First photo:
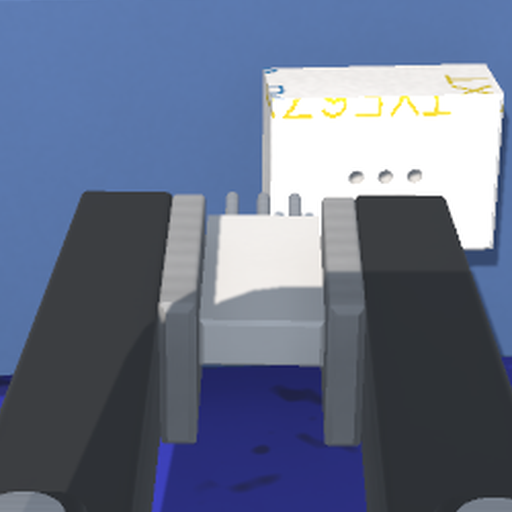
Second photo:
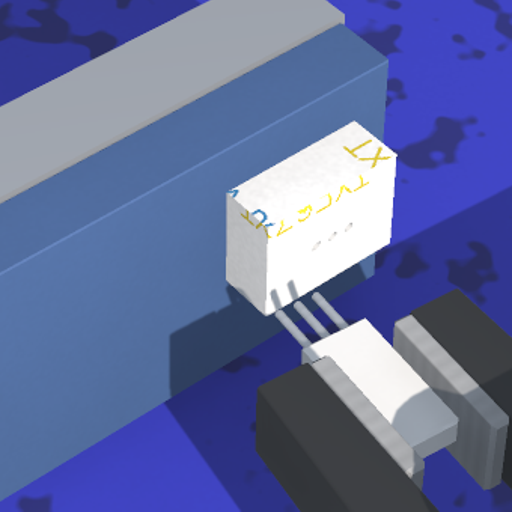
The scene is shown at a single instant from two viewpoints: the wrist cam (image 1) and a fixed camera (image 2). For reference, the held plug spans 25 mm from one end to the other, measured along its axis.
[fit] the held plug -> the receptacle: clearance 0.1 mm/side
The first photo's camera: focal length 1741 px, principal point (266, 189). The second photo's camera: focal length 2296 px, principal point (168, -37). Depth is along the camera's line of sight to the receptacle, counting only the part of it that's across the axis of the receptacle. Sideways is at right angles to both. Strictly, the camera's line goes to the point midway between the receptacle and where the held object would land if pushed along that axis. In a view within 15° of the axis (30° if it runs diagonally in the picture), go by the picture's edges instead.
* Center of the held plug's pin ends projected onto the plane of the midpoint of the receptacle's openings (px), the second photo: (260, 271)
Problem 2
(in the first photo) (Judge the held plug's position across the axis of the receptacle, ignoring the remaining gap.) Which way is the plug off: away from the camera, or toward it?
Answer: toward
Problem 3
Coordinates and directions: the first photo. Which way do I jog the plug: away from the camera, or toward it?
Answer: away
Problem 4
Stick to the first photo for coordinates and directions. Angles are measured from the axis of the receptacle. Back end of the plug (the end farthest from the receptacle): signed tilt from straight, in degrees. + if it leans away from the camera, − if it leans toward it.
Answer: -2°
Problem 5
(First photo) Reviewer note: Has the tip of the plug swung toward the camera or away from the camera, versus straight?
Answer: The tip has swung 2° away from the camera.
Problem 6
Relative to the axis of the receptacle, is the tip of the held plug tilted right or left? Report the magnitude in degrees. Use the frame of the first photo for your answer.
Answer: Right, 6 degrees
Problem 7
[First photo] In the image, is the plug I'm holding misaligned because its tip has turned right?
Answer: Yes
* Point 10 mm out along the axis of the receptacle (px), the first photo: (405, 227)
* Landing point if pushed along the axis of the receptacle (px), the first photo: (256, 166)
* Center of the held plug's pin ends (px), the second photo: (297, 304)
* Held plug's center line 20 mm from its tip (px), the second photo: (401, 419)
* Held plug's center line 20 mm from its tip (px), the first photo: (262, 313)
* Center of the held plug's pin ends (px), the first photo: (263, 197)
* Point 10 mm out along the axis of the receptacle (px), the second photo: (390, 285)
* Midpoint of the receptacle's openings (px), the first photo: (386, 178)
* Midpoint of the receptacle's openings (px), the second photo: (333, 237)
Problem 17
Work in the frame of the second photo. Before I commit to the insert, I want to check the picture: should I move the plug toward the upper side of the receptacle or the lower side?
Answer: Move it toward the upper side in the picture.
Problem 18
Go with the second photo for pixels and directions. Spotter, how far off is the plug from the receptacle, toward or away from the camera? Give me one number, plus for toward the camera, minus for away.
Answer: +7.3 mm
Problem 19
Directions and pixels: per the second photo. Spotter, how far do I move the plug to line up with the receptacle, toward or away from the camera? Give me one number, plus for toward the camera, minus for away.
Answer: -7.3 mm
